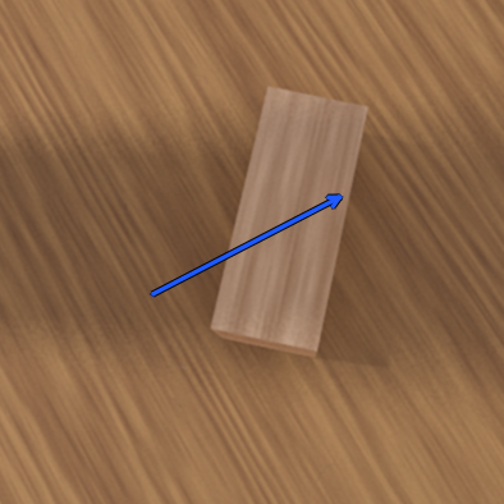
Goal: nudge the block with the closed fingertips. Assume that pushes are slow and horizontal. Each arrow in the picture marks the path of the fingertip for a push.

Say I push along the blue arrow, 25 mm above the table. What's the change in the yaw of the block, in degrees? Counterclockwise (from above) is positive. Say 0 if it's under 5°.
24
